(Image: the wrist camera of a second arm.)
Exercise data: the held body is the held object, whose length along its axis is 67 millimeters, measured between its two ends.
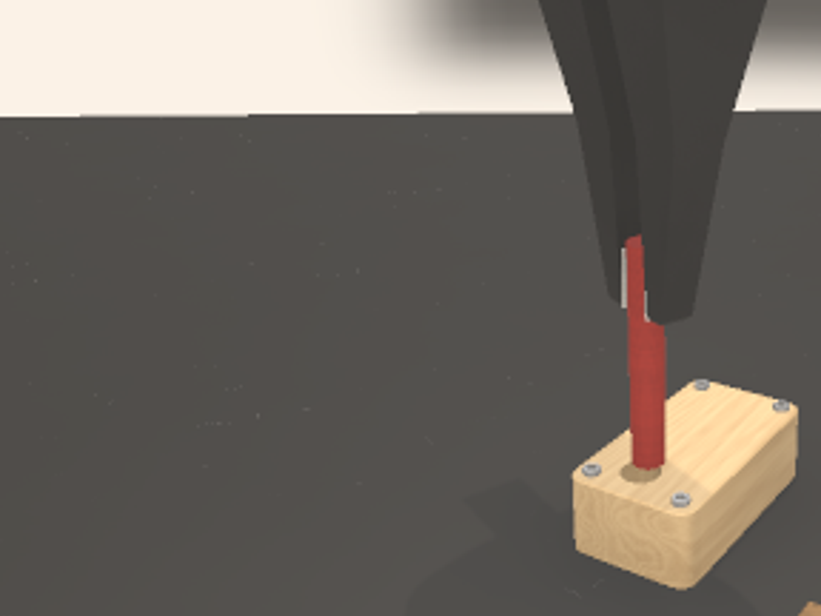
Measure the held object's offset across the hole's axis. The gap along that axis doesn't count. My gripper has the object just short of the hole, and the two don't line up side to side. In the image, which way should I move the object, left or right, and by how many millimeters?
Left, 2.3 mm
